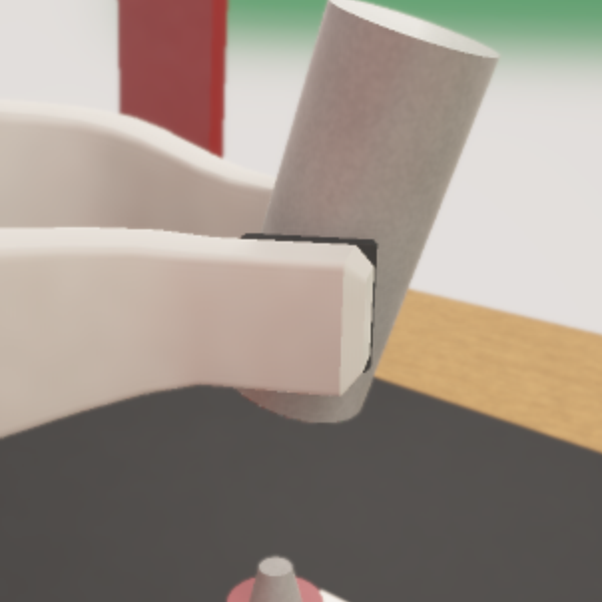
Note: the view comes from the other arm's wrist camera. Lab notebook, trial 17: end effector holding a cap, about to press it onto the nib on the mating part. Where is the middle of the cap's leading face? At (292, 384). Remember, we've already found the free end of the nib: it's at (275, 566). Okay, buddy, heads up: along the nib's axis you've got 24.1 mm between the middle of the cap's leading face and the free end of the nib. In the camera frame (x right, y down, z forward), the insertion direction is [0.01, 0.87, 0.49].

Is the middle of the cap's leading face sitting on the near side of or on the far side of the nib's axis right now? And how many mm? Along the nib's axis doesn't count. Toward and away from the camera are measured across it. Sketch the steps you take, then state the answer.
Leading end at (292, 384), nib at (275, 566)
Gap along the axis ≈ 24.1 mm
Pushed straight on, it lands at (291, 536)
Its miss has a component of 30.0 px to the far side
Scale that way ≈ 3.9 px/mm
Offset = 30.0 / 3.9 = 7.7 mm
Answer: 7.7 mm to the far side
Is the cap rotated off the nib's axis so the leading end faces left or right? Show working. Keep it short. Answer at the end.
Leading end at (292, 384)
30 mm back along its center line: (368, 162)
If it were straight, that would be at (293, 147)
The difference has a component of 73.8 px right
At about 8.61 px/mm, that's 73.8 / 8.61 = 8.6 mm
Its rear end leans asin(8.6 / 30) = 17° that way, so its leading end points left
Answer: left
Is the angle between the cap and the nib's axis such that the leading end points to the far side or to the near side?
far side
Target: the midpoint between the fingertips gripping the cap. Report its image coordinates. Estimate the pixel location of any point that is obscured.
(386, 279)
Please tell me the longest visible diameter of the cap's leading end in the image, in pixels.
145
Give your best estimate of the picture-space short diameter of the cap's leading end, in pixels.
65
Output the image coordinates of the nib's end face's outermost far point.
(275, 557)
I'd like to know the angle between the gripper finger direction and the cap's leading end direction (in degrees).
107
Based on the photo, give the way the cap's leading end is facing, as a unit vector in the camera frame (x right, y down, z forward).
[-0.27, 0.80, 0.54]
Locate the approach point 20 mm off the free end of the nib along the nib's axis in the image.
(274, 437)
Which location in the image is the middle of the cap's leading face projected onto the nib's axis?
(274, 408)
